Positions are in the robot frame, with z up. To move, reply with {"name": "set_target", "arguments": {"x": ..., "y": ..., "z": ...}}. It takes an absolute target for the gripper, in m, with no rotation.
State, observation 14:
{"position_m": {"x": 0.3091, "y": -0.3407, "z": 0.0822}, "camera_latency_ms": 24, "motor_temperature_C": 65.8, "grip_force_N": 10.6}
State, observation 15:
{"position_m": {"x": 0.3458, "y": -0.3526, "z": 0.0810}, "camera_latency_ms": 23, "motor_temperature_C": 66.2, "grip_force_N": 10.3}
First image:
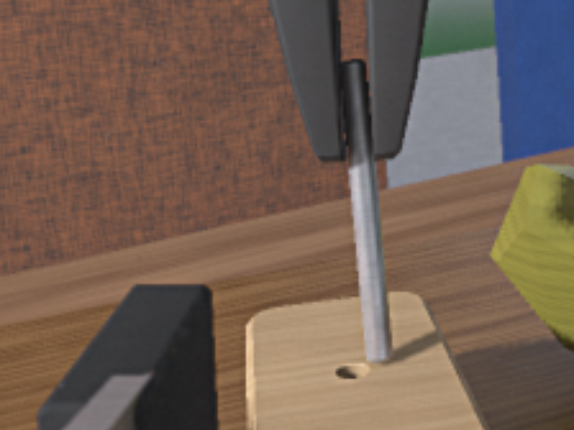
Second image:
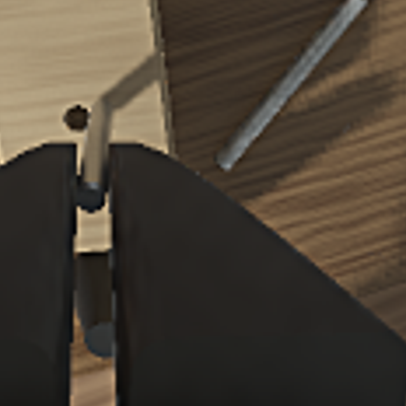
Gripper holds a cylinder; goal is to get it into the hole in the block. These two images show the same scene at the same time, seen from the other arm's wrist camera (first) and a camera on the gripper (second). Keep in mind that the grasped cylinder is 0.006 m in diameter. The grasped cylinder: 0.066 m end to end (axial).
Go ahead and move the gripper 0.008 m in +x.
{"name": "set_target", "arguments": {"x": 0.3538, "y": -0.3526, "z": 0.0810}}
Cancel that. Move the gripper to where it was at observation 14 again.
{"name": "set_target", "arguments": {"x": 0.3091, "y": -0.3407, "z": 0.0822}}
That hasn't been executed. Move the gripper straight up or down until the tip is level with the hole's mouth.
{"name": "set_target", "arguments": {"x": 0.3458, "y": -0.3526, "z": 0.0804}}
